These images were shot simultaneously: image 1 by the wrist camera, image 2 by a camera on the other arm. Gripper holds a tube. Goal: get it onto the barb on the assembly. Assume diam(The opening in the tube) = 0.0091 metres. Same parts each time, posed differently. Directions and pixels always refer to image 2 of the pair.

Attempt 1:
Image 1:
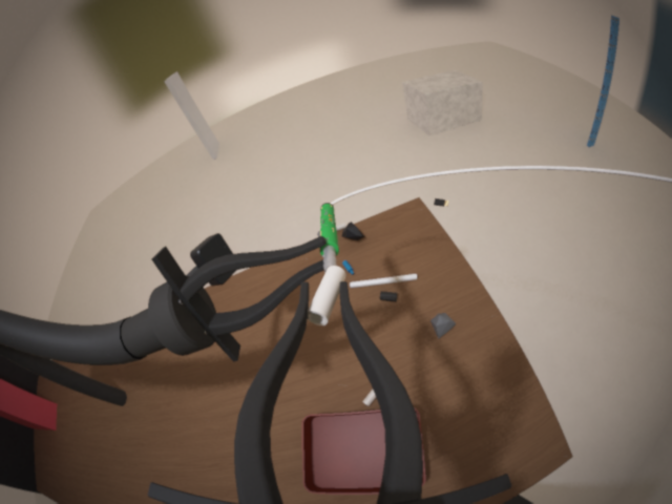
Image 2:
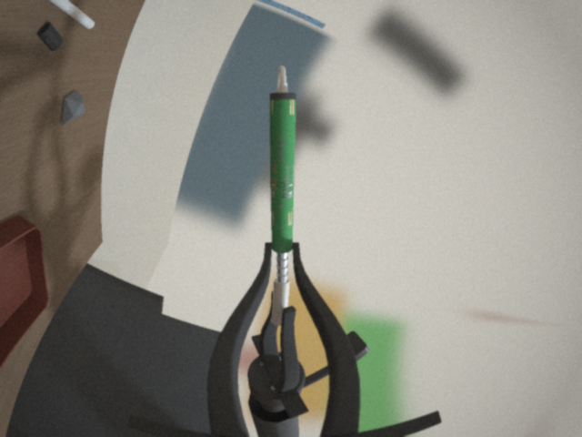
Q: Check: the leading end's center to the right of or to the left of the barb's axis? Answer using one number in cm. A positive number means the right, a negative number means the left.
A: -0.1
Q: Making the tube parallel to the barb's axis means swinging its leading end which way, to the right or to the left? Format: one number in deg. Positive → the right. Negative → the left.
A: -4
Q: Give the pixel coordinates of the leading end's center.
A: [281, 280]

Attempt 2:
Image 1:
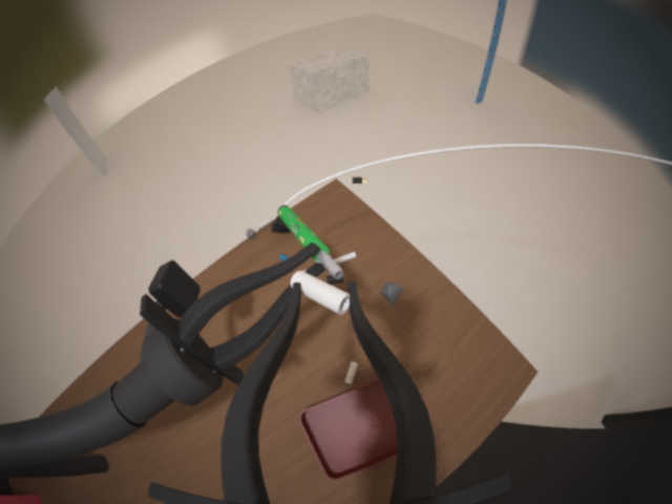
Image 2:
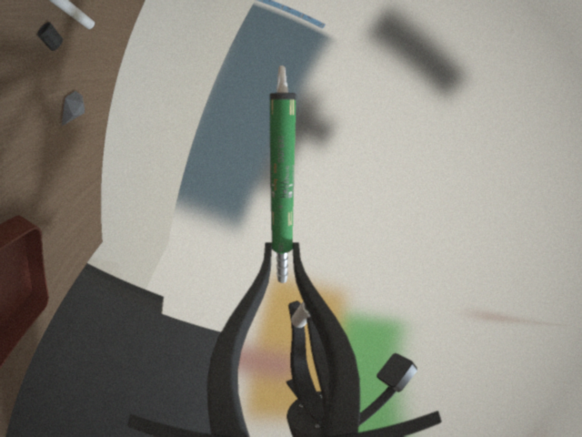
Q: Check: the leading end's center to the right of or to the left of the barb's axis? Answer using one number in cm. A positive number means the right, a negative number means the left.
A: 2.1
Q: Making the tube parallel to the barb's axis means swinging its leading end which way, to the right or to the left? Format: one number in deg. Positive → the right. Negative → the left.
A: -11
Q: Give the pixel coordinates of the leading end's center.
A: [310, 305]

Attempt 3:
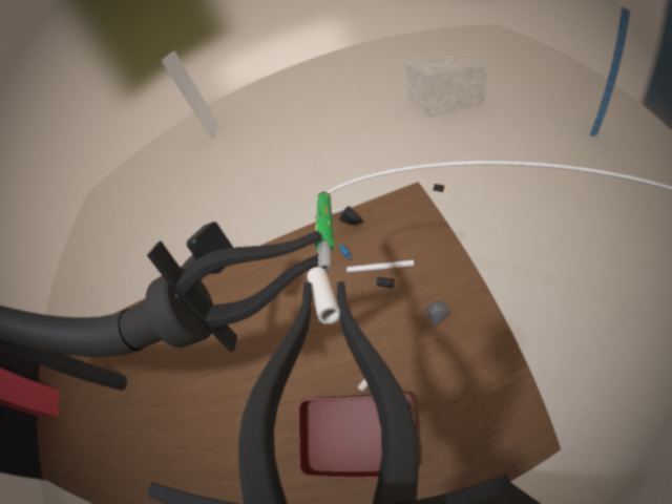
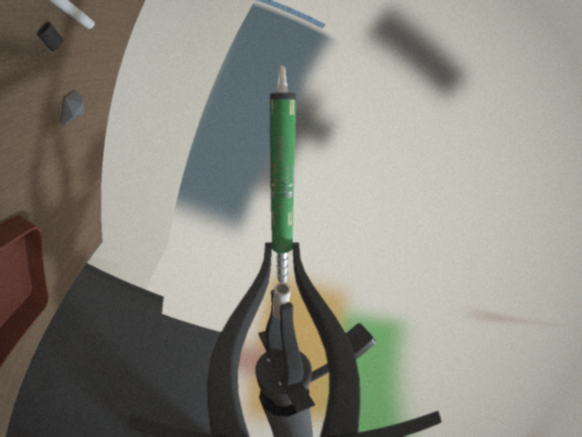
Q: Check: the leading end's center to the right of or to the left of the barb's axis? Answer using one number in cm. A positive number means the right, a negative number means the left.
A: 0.0
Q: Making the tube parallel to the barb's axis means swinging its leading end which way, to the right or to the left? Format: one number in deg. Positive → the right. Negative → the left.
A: -4
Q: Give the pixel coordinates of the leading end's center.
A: [282, 288]

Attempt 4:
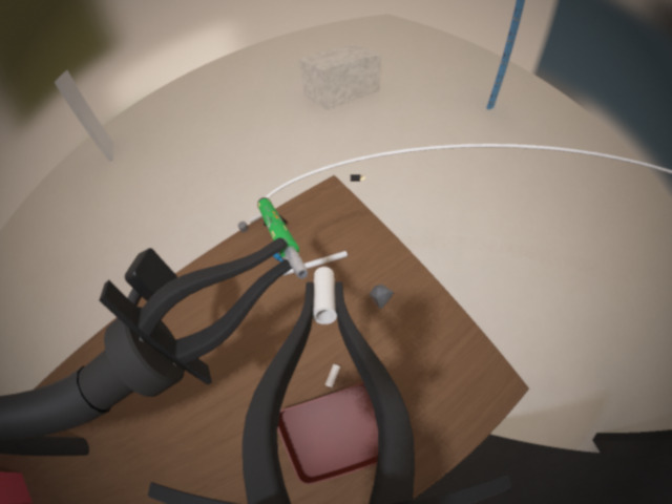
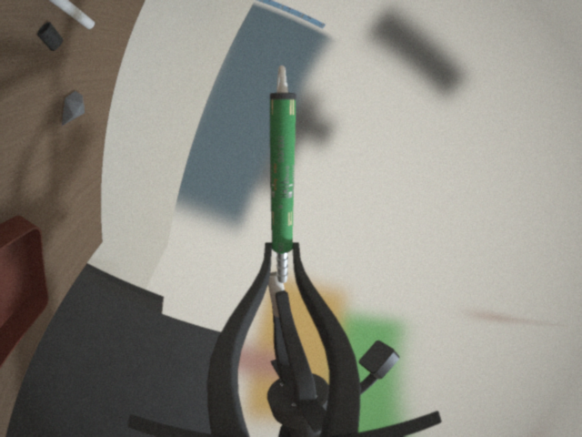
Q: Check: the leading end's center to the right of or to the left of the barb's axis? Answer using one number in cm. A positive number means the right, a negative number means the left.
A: -0.6
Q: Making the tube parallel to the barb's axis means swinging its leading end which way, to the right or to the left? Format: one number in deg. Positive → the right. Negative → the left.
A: 8
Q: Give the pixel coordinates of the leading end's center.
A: [273, 273]
